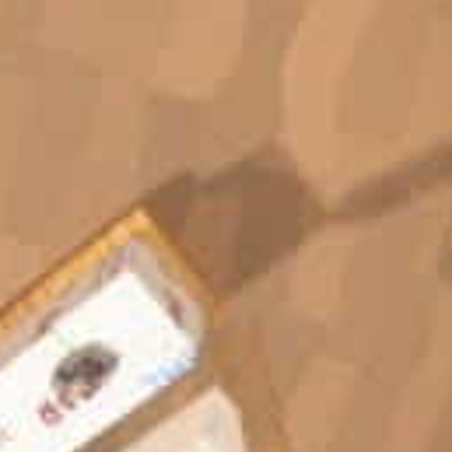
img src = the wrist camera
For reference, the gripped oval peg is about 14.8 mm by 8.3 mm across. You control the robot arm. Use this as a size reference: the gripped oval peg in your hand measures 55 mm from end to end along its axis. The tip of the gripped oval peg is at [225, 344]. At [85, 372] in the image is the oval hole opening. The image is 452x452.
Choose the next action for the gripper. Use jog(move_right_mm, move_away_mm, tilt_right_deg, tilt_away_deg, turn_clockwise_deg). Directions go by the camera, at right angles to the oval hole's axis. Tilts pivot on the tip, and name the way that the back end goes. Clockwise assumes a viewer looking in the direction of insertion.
jog(-26.2, 7.7, 0, 0, 0)
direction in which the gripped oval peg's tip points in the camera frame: [-0.07, -0.42, 0.91]
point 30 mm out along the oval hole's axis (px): [67, 448]
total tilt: 0 degrees
